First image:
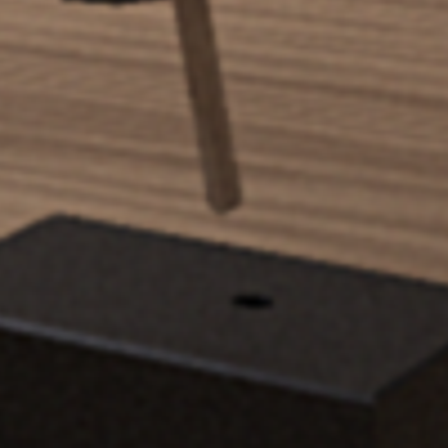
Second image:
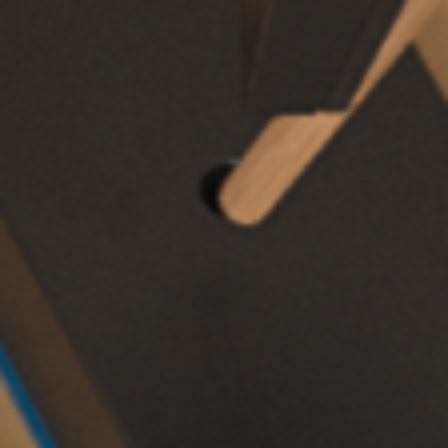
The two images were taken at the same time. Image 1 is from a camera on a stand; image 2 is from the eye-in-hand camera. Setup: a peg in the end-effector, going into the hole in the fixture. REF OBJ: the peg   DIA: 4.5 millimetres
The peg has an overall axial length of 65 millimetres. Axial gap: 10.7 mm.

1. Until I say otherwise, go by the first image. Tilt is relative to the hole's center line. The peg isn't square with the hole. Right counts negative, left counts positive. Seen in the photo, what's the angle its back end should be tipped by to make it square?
-10°

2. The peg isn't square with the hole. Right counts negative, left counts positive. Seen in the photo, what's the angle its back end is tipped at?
10°
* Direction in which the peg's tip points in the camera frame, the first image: [0.20, 0.94, 0.28]
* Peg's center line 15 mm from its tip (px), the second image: (301, 127)

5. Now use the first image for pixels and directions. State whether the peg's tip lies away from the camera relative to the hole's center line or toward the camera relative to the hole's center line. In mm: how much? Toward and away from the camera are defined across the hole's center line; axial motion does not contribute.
Away, 5.2 mm

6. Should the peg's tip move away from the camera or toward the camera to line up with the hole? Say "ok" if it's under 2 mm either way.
Toward
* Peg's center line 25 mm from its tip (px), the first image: (193, 19)
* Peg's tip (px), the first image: (226, 206)
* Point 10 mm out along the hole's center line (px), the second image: (243, 137)
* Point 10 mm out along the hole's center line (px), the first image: (254, 224)

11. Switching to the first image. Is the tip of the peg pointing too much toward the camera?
No
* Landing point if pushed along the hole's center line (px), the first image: (224, 287)
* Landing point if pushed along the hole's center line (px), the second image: (228, 251)
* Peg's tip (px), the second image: (243, 200)
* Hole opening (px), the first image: (252, 301)
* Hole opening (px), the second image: (228, 188)
